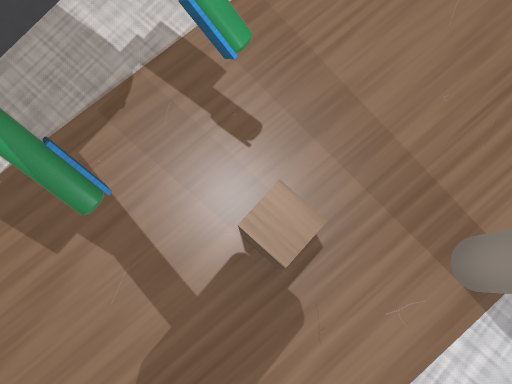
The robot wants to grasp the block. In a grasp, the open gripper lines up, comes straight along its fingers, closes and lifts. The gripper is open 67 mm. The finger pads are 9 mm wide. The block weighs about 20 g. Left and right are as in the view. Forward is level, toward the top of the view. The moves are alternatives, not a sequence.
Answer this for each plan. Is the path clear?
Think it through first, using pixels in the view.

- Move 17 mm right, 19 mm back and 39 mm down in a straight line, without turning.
Path of the gripper's tip: (171, 122) to (222, 190)
Height above the table: 76 mm to 38 mm
Nothing is in the way.
Answer: Yes.

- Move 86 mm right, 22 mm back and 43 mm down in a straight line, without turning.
Path of the gripper's tip: (171, 122) to (372, 199)
Height above the table: 76 mm to 33 mm
After 70 mm, a finger hits the block at (267, 236).
Answer: No.

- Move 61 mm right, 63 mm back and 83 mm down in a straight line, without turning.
Path of the gripper's tip: (171, 122) to (310, 288)
Height above the table: 76 mm to -7 mm
After 106 mm, a finger hits the table at (250, 321).
Answer: No.

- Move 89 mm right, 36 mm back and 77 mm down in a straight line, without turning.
Path of the gripper's tip: (171, 122) to (363, 236)
Height above the table: 76 mm to 0 mm
After 88 mm, a finger hits the block at (281, 267).
Answer: No.
